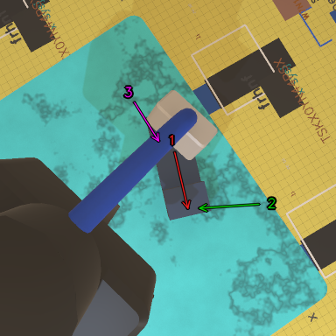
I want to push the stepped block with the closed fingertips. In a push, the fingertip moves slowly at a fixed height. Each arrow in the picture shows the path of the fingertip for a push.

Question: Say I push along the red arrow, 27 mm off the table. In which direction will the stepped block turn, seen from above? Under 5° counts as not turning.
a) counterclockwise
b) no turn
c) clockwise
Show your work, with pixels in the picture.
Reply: The push goes from [174, 152] to [187, 208].
In the picture, it goes mostly down.
The center of mass is at [179, 174].
The push's line passes through the center of mass.
Pushing down, through the center of mass, slides it with almost no turn.
Answer: b
